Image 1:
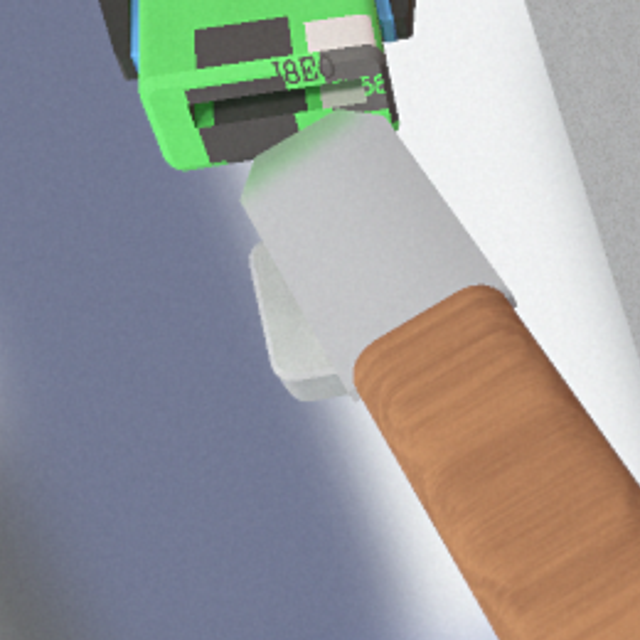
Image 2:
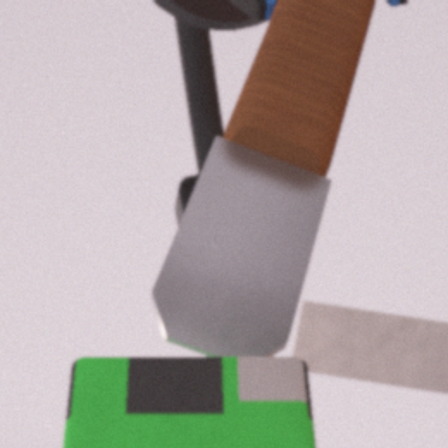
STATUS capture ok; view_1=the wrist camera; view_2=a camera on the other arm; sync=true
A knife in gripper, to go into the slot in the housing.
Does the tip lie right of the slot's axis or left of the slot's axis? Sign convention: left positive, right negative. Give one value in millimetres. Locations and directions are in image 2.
-1.9
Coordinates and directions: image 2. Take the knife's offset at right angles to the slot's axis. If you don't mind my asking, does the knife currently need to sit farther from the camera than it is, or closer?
farther
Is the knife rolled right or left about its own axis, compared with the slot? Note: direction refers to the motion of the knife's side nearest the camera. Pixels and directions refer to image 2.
right
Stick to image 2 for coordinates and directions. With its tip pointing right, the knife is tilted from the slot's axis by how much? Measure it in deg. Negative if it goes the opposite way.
-15
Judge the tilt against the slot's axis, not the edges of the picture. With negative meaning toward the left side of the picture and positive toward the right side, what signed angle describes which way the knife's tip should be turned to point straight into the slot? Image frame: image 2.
+15°
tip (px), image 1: (297, 136)
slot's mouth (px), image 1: (278, 103)
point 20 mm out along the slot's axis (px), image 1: (287, 181)
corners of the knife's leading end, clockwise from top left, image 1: (254, 157), (337, 108), (340, 114), (257, 163)
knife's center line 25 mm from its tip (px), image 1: (355, 227)
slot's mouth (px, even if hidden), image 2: (195, 389)
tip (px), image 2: (207, 354)
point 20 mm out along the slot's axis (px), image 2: (195, 302)
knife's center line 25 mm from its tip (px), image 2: (241, 255)
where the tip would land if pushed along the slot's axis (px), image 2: (207, 380)
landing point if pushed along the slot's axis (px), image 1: (294, 114)
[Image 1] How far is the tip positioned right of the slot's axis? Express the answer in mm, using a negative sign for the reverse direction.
2.2
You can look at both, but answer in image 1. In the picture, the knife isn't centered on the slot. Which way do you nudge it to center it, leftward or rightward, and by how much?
Leftward, 2.2 mm
